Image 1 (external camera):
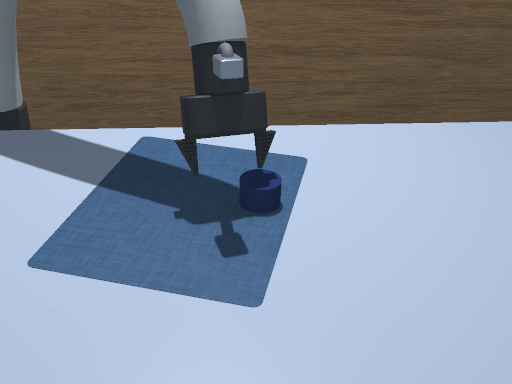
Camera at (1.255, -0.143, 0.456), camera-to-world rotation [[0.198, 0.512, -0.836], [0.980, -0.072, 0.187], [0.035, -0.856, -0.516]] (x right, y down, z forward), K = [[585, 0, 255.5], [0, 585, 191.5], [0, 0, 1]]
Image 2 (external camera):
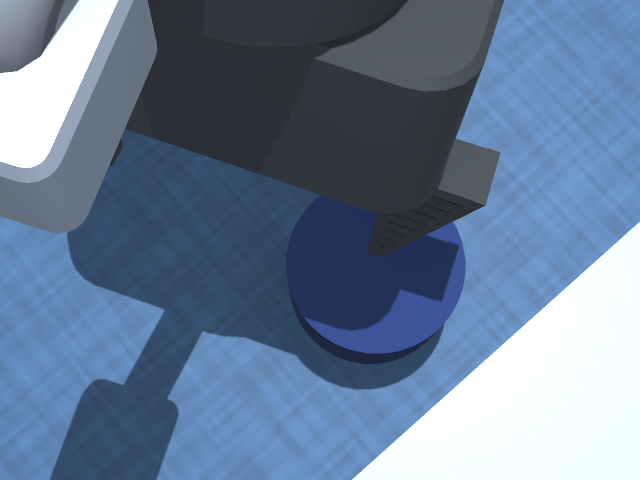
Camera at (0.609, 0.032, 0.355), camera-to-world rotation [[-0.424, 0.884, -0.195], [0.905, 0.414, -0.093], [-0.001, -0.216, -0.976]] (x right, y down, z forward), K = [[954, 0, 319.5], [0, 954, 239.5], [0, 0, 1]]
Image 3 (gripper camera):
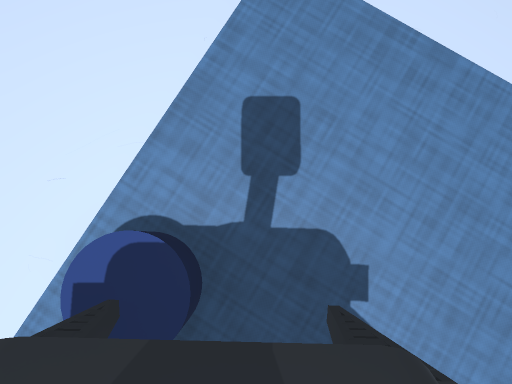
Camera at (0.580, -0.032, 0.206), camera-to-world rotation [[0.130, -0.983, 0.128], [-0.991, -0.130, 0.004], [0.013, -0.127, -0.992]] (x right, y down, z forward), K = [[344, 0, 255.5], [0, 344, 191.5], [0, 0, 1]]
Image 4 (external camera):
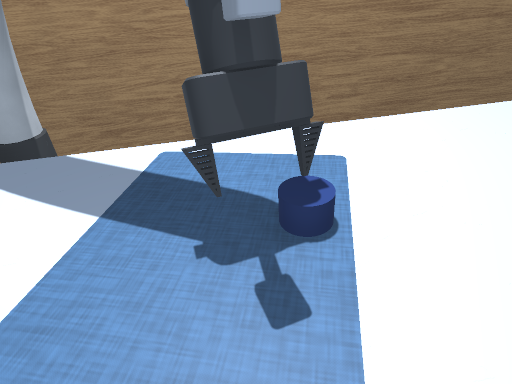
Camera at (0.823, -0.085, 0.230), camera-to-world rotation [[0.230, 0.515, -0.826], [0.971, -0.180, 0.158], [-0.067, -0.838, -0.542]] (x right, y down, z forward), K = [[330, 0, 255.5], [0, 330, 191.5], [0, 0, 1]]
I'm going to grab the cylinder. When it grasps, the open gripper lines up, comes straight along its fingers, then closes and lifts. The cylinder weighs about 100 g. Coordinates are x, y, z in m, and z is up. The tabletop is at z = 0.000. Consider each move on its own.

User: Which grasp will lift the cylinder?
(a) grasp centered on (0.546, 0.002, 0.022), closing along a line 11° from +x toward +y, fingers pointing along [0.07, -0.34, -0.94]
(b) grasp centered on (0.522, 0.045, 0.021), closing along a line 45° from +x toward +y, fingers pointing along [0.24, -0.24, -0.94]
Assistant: (a)

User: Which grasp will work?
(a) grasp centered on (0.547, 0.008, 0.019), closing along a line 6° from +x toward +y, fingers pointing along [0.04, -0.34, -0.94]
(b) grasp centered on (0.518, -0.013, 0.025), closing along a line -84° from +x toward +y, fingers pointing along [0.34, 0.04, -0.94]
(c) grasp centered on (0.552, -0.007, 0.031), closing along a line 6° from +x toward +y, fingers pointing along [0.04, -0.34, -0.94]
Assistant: (a)

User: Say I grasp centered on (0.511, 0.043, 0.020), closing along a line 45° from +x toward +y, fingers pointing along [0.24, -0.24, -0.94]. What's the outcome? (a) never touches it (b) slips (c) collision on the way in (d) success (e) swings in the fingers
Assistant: a

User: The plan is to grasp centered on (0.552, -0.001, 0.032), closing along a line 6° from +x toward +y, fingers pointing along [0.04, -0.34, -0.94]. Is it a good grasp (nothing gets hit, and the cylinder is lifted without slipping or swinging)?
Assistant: No.

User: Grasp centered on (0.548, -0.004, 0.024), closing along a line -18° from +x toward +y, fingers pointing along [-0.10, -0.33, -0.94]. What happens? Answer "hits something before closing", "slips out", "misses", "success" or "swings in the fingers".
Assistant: slips out

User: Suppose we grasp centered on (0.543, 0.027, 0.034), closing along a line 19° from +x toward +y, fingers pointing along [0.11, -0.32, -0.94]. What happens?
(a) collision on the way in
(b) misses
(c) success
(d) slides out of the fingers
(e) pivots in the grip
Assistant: c
